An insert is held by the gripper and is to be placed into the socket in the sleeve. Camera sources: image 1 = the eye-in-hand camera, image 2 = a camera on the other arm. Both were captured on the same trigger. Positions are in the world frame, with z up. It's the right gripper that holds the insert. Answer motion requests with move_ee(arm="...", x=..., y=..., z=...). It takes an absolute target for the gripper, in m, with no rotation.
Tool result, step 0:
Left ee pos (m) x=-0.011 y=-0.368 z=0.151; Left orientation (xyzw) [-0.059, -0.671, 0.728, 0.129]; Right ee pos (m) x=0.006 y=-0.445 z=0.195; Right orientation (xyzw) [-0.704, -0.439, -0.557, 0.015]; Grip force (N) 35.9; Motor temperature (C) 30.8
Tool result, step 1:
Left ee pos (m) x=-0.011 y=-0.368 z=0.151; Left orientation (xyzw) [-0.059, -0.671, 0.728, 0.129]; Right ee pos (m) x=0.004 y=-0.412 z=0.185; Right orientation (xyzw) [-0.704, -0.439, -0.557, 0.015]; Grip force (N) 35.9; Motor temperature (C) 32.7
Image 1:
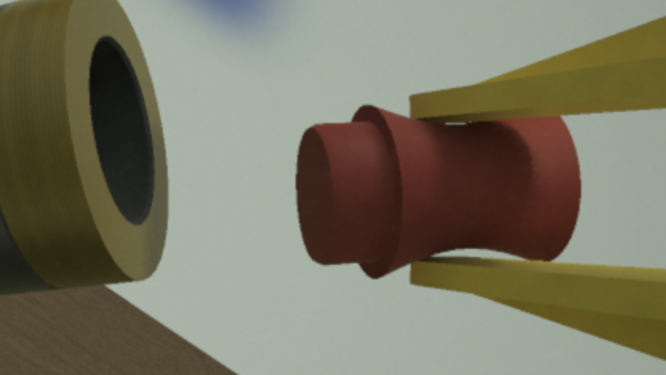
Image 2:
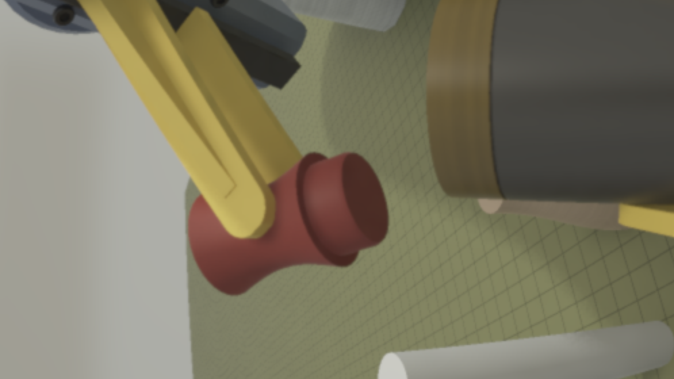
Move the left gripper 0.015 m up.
move_ee(arm="left", x=-0.011, y=-0.368, z=0.166)
